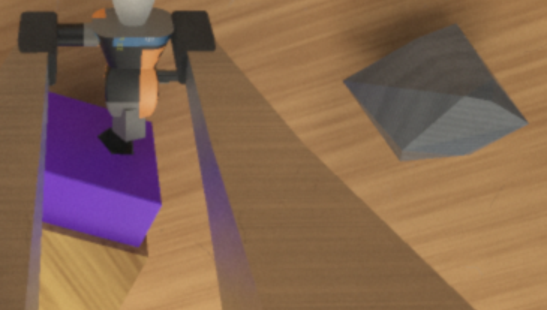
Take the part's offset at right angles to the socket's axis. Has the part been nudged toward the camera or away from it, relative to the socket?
Toward it
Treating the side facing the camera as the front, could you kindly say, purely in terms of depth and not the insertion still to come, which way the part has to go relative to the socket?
Toward the back
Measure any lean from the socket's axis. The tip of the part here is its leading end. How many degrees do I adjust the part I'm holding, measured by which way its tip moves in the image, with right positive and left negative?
-20°
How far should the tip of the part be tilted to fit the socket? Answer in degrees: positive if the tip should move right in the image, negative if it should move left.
-20°
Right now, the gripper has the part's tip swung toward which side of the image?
Right
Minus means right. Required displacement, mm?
1.8 mm
